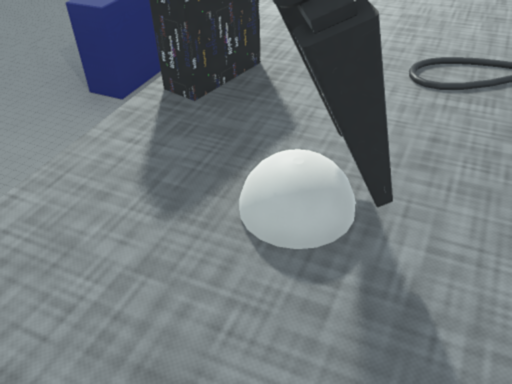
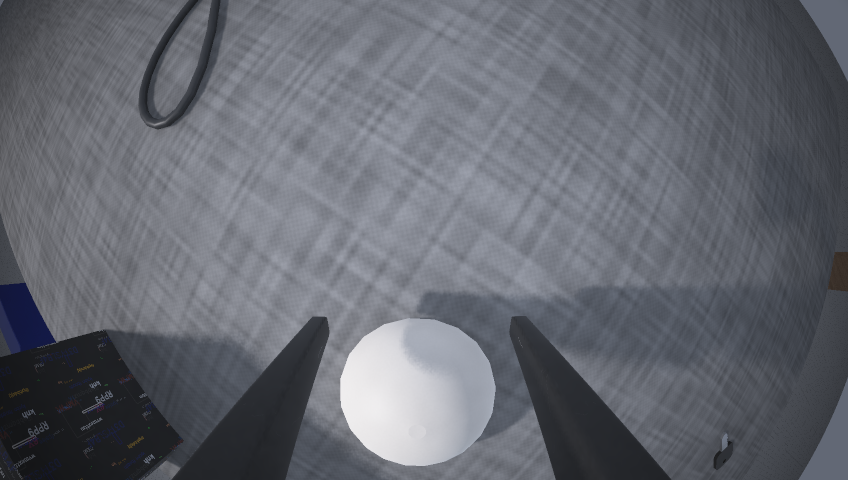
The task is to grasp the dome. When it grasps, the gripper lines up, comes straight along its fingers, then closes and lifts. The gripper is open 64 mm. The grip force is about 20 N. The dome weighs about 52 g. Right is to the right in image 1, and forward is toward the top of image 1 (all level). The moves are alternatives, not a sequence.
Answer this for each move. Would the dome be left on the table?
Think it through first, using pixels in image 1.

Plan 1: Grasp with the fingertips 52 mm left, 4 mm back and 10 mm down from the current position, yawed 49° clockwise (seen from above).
Open fingertips: (235, 213) and (304, 159)
Their height above the table: 17 mm
Way in: a finger hits the dome at (306, 152).
Answer: Yes.

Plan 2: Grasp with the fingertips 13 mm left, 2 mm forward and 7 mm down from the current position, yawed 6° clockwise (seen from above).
Open fingertips: (330, 141) and (350, 208)
Their height above the table: 21 mm
Way in: clear.
The fingers overlap it by 11 mm from their tips.
They meet a corner or a slope.
That's too steep for friction to hold.
Answer: Yes.
